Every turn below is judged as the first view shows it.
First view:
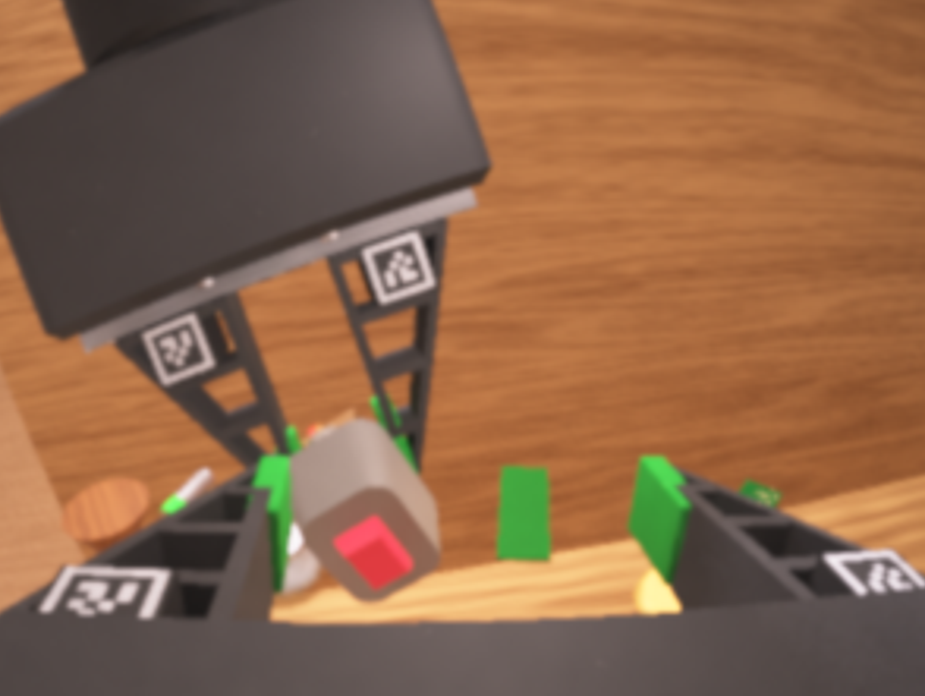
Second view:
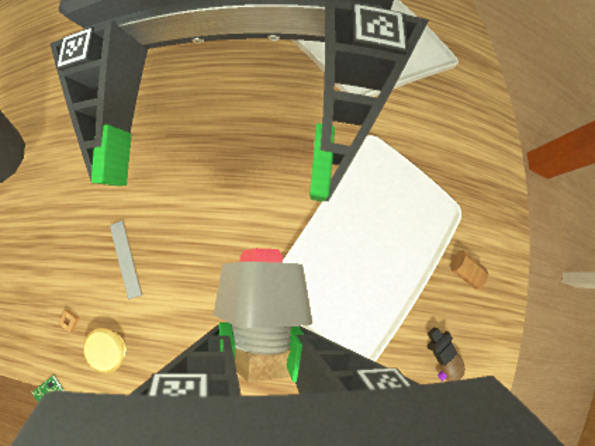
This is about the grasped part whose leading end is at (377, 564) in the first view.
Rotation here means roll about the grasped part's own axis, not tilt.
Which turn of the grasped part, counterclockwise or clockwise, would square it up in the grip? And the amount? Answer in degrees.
Clockwise, 14°
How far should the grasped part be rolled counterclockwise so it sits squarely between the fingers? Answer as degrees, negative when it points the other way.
-14
